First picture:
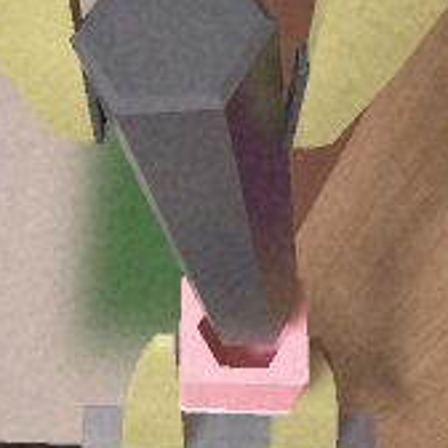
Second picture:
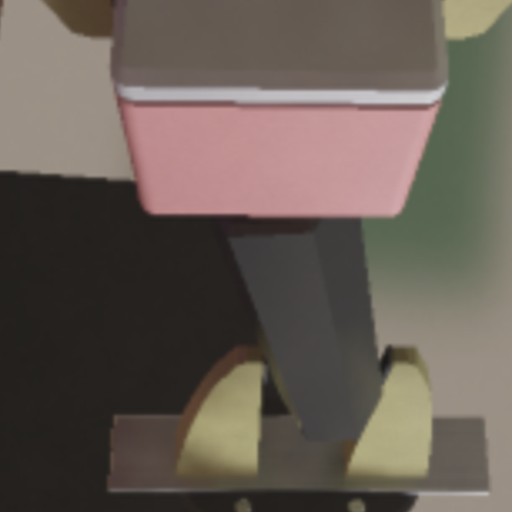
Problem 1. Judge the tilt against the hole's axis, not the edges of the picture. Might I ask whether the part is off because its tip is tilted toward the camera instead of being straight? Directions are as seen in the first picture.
No
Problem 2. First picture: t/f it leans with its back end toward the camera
true
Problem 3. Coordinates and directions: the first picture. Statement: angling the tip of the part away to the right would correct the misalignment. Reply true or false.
false
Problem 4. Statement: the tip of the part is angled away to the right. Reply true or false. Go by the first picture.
true
